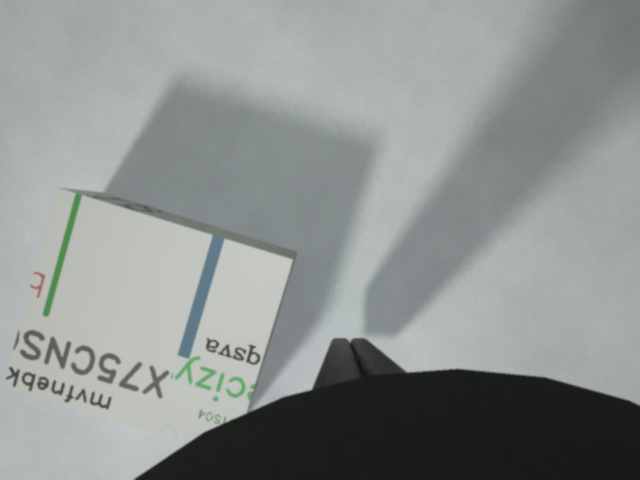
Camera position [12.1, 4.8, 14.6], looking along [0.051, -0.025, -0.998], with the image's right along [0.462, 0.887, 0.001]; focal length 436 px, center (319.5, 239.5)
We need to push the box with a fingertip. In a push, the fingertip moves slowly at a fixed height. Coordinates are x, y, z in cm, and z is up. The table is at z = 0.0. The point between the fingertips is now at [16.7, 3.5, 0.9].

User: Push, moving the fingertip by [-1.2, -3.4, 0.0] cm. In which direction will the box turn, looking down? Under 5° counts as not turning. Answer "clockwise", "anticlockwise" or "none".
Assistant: clockwise
